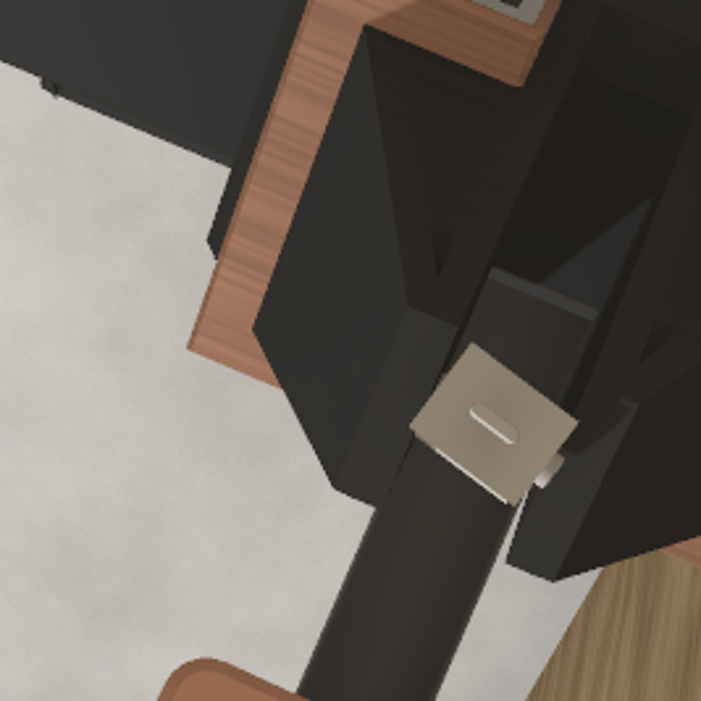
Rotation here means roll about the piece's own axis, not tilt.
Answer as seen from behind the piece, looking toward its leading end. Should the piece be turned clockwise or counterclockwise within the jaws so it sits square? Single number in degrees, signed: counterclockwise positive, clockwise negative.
-14
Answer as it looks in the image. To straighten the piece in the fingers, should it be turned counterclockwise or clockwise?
Counterclockwise
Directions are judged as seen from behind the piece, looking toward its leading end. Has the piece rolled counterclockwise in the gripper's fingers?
Yes
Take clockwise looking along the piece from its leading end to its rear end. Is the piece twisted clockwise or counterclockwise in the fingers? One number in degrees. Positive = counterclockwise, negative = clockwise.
-14
